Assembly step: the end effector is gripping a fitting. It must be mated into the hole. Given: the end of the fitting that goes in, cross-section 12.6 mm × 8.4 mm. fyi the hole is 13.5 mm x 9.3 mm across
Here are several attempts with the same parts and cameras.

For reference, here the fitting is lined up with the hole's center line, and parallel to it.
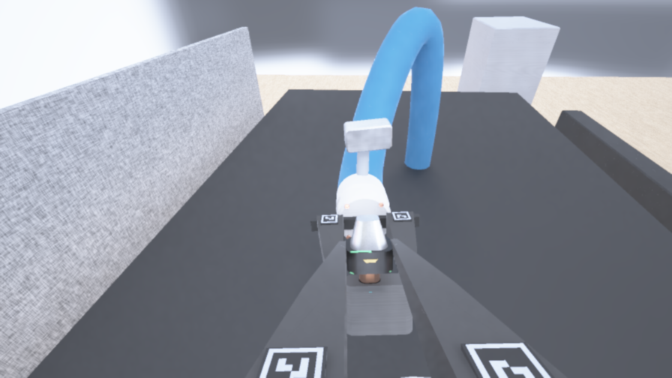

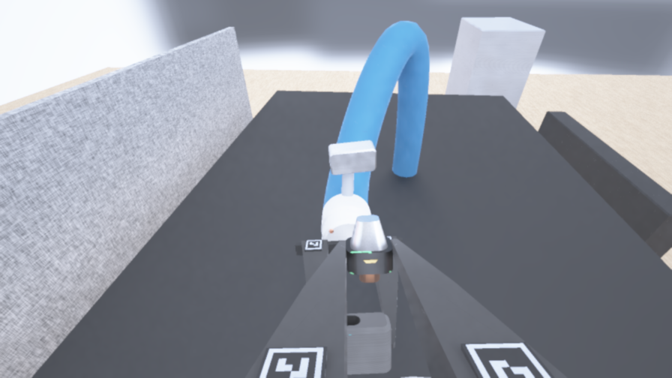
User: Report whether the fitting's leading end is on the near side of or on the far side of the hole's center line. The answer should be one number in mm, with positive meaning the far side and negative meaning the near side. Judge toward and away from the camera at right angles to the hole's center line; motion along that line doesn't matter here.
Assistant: 3.4
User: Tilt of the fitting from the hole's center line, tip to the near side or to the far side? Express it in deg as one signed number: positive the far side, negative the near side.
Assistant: 0
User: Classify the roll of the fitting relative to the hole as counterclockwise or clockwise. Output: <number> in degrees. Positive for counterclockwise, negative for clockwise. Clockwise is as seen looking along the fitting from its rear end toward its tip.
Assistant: -2
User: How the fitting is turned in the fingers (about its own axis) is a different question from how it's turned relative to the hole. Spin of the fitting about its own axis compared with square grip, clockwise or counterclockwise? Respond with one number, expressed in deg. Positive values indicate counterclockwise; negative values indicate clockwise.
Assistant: 0
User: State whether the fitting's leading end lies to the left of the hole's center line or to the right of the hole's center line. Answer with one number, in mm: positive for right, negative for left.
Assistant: 13.4
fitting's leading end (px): (369, 279)
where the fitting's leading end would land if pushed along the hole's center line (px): (370, 316)

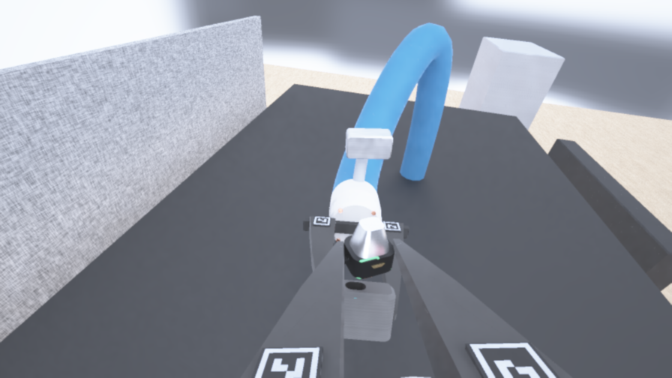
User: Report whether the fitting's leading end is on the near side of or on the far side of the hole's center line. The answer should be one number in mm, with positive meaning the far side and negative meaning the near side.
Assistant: 2.1
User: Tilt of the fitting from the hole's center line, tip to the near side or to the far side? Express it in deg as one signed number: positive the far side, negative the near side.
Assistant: 18
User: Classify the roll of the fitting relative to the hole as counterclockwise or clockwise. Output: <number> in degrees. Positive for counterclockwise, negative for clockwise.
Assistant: 23
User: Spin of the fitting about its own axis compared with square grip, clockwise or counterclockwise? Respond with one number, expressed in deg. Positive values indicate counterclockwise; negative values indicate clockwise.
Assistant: 21
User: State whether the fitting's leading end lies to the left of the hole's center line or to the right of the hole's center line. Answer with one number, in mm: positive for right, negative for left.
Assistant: 5.7
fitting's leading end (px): (365, 273)
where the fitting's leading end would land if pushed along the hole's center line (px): (364, 285)
